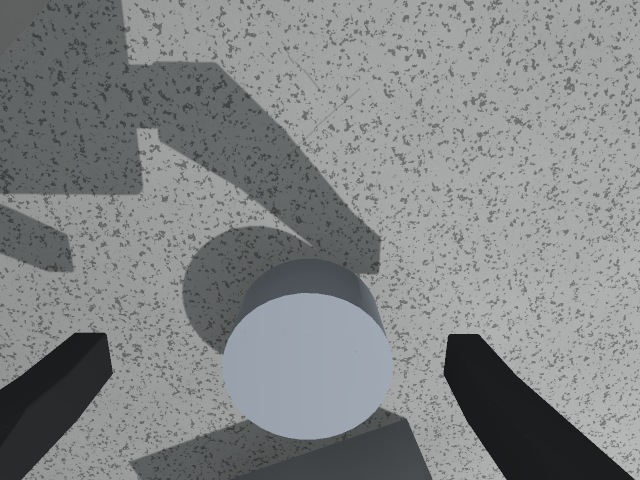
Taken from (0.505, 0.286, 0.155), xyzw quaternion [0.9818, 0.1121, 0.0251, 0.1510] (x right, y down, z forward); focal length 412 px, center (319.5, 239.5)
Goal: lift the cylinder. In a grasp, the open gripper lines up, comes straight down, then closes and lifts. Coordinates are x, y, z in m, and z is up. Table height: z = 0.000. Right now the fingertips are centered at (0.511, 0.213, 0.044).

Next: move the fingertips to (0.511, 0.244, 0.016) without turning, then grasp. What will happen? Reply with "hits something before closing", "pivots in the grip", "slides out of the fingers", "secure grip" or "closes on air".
closes on air
